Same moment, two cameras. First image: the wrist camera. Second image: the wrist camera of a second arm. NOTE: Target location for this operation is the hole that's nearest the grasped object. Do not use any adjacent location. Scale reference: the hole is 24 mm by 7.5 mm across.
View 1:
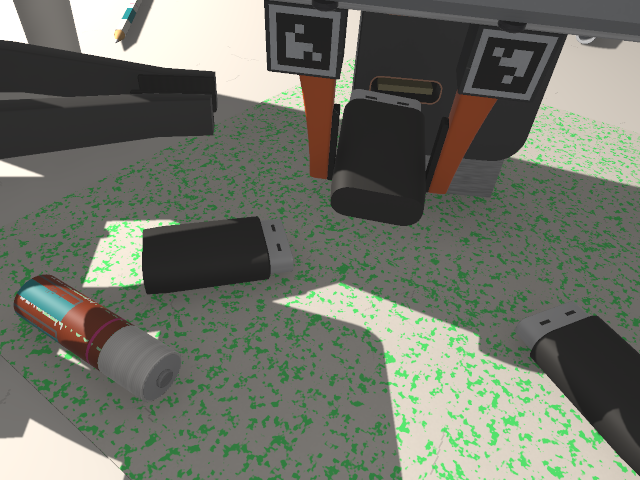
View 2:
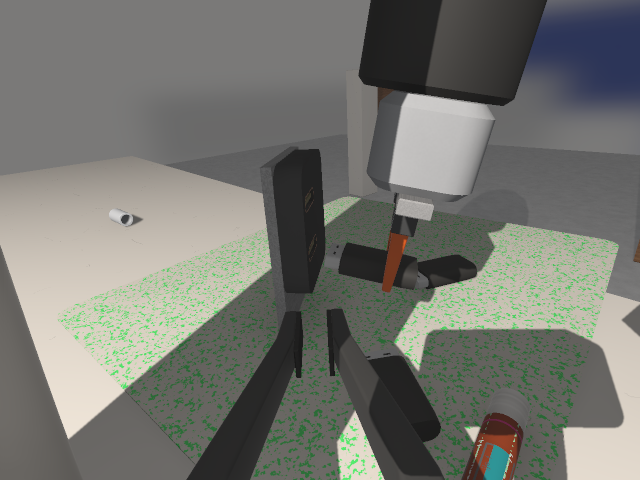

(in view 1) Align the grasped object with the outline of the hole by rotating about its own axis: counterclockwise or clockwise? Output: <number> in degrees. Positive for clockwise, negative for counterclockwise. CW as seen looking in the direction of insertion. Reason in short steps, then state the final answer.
Across its tip, its midline runs from [350, 96] to [419, 109]
Matched to the hole, that would run from [350, 98] to [420, 107]
So it's rolled about 4° clockwise
Answer: -4
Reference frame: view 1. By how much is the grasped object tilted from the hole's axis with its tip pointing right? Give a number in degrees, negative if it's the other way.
6
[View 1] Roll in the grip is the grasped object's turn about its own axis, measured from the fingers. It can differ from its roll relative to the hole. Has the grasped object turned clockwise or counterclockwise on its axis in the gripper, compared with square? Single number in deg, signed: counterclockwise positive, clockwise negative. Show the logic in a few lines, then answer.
Across its tip, its midline runs from [350, 96] to [419, 109]
Square in the fingers, that would run from [350, 98] to [420, 107]
So it's rolled about 4° clockwise
Answer: -4
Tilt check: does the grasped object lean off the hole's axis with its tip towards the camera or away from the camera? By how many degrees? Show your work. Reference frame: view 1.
If it were straight, the grasped object would be seen about 25° from end-on
It's seen about 35° from end-on
Its back end leans 35 - 25 = 10° away from the camera, so its tip points towards the camera
Answer: 10° towards
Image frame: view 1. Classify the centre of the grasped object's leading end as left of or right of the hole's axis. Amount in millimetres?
7.2 mm left
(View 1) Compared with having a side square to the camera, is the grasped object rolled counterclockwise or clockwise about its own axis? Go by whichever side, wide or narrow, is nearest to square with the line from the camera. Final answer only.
Clockwise
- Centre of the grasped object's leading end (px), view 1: [385, 102]
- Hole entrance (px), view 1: [405, 90]
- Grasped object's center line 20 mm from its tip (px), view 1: [381, 142]
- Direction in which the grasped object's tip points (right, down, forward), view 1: [0.13, -0.78, 0.61]
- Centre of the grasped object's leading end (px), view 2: [328, 254]
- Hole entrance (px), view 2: [312, 247]
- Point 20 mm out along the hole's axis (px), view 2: [348, 247]
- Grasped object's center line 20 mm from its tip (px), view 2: [364, 262]
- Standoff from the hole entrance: 9.8 mm
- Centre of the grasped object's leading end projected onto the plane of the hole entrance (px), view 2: [310, 254]
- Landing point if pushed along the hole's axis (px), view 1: [384, 90]
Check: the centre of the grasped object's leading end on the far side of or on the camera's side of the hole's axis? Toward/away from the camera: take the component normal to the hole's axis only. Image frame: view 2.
Camera's side
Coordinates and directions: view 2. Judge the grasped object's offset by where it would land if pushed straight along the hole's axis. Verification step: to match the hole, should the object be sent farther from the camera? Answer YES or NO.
YES
